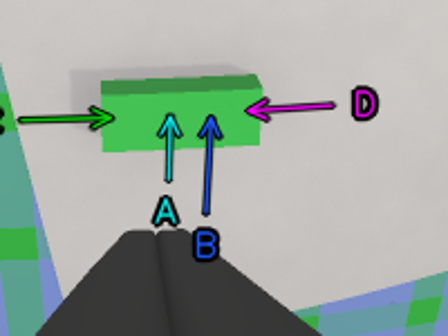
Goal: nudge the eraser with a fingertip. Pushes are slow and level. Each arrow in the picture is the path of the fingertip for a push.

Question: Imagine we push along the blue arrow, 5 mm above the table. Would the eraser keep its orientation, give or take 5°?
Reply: No
